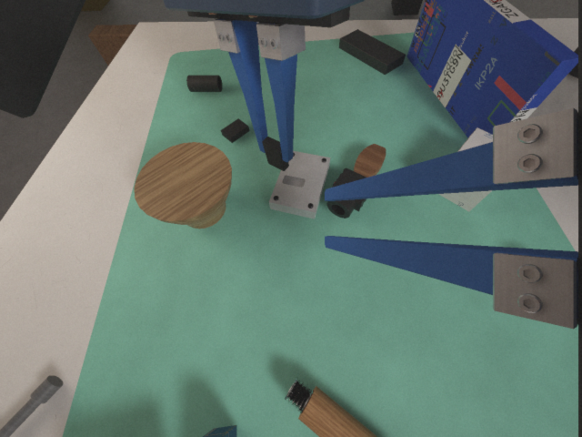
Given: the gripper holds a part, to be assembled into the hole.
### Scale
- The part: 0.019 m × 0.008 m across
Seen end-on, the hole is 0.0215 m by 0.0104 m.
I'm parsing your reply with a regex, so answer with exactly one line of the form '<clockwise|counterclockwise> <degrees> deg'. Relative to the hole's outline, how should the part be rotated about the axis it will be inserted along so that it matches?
counterclockwise 20 deg
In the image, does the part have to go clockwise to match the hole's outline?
No.
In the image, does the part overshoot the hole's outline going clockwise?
Yes.
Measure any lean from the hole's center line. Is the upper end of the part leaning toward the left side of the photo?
Yes
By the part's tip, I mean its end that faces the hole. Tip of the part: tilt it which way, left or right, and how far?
4° to the left
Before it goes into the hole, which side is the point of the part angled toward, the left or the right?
It's angled toward the right.
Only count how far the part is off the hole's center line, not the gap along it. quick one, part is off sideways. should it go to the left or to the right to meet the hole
to the right
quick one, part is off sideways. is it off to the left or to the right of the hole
to the left
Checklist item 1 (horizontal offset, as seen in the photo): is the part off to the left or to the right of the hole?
Left
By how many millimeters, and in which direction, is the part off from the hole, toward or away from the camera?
4.7 mm away from the camera
